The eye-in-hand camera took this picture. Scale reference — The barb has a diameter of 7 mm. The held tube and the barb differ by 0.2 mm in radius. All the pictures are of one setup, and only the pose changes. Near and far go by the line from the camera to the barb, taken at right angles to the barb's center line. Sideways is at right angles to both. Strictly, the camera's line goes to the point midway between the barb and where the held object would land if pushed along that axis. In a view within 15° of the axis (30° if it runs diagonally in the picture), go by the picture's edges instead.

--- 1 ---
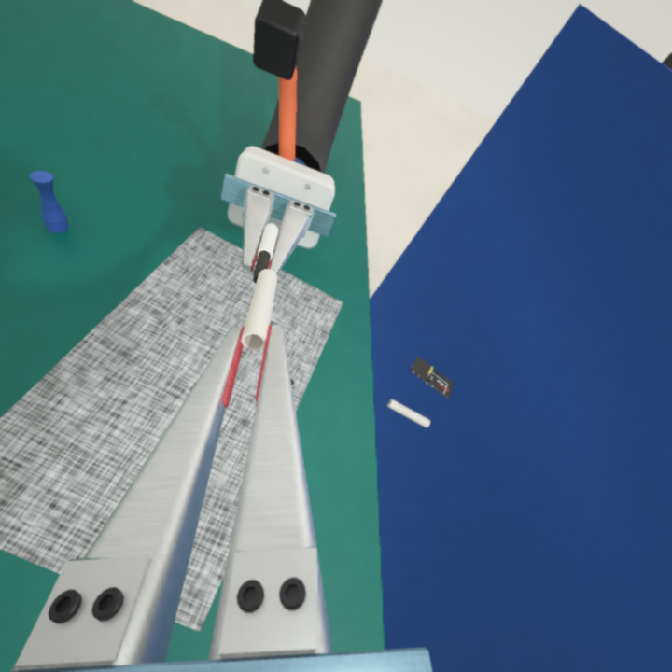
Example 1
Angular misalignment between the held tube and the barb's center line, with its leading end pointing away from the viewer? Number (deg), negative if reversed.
0
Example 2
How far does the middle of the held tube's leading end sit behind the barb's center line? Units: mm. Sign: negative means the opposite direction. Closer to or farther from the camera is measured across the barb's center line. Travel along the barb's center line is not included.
-5
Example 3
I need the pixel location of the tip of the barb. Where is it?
x=258, y=280

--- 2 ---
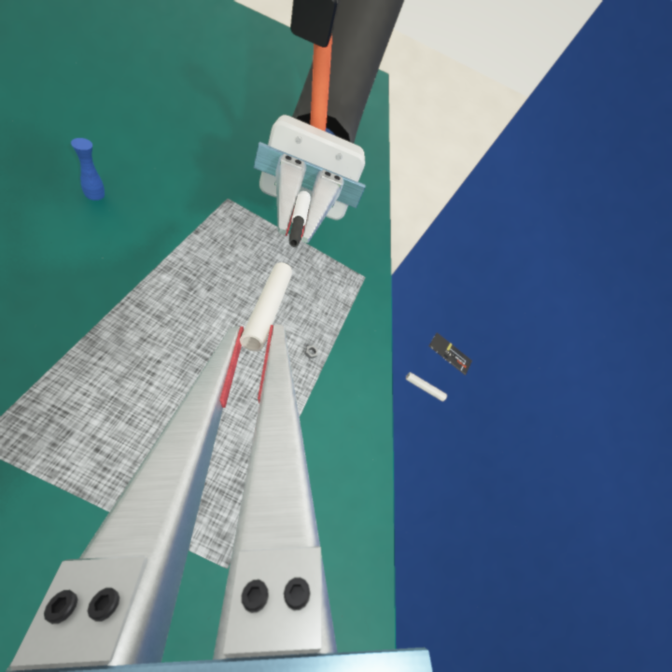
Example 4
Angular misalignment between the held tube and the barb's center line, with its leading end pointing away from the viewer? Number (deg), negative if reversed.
-5
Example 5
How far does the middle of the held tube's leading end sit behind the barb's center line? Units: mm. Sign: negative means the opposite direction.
3
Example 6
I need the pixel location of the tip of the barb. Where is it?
x=293, y=242

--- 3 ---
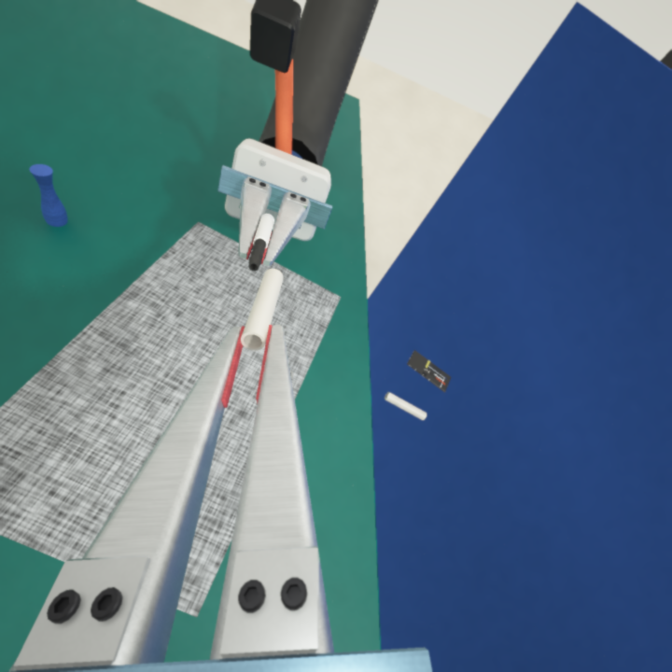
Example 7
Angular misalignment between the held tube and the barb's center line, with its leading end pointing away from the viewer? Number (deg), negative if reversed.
-2
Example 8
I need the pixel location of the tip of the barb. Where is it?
x=253, y=266

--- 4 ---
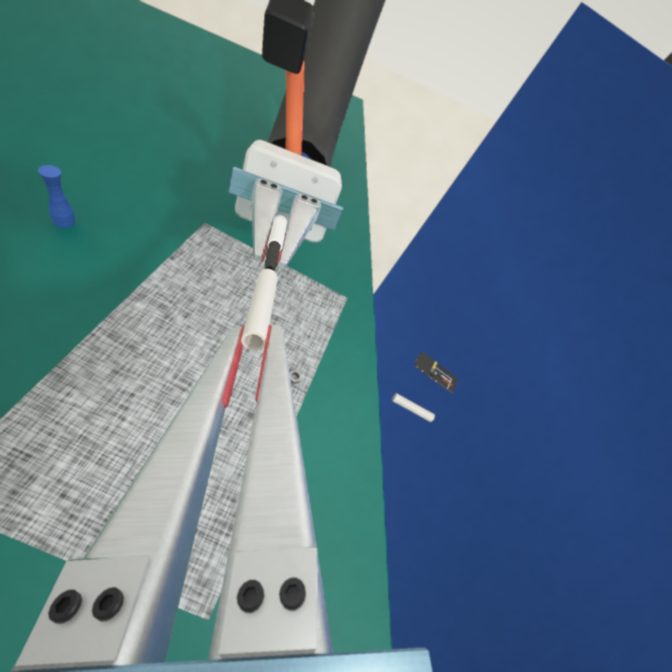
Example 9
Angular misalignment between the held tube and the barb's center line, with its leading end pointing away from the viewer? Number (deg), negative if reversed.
0
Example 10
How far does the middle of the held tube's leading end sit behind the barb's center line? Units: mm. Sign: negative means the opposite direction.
0
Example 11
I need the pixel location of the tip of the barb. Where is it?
x=269, y=269

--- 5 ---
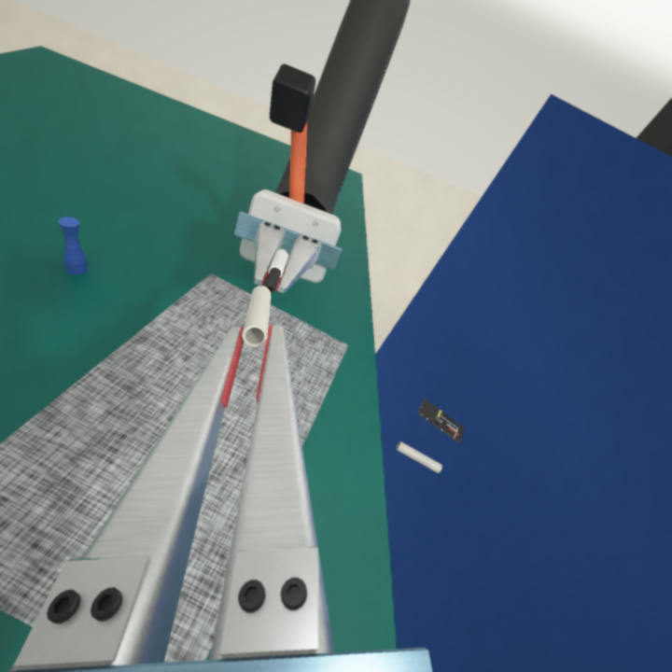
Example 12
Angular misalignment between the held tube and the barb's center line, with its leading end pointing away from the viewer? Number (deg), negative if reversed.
5
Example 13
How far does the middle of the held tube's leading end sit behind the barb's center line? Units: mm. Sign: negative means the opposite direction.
2
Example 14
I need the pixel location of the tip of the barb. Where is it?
x=269, y=289

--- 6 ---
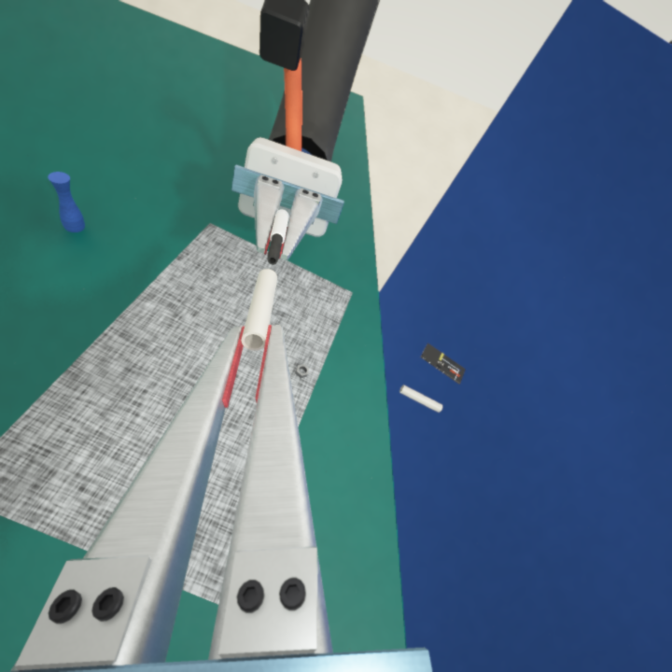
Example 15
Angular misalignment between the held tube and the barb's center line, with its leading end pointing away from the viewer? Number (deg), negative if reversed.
0
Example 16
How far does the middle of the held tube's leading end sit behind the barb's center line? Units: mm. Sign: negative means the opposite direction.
1
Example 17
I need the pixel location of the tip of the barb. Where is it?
x=272, y=260

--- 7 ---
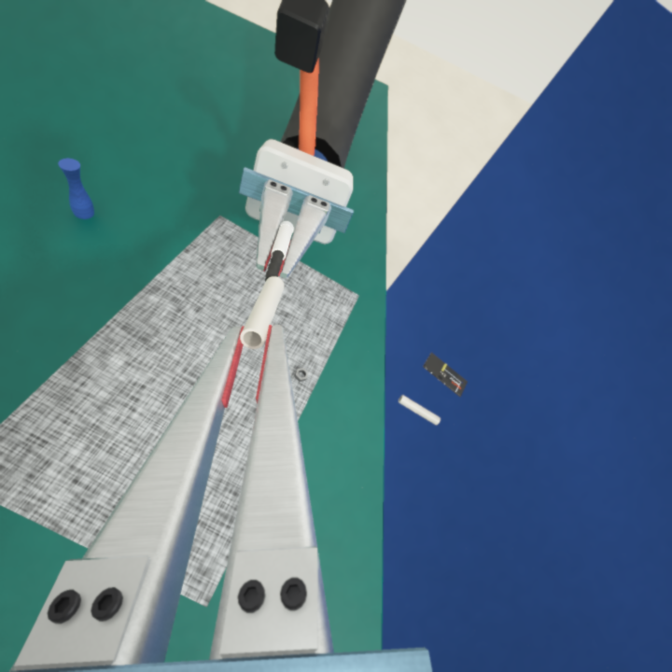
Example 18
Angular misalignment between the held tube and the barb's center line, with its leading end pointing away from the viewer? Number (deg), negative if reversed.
8
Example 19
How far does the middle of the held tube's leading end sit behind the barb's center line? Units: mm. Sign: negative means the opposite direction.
-2
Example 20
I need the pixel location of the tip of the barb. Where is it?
x=270, y=281

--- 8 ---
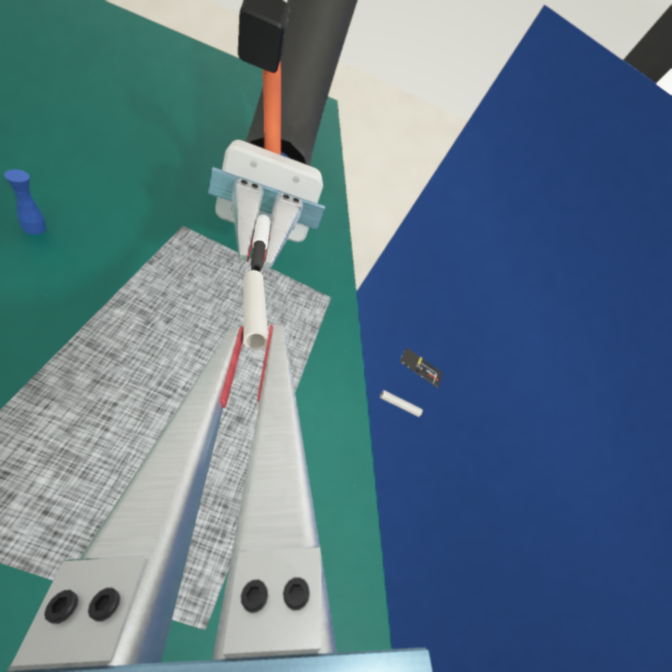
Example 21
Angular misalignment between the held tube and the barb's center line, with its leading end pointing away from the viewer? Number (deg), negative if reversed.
2
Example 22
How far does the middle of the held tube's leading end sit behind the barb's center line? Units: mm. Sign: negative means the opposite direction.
2
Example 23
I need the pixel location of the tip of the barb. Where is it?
x=256, y=268
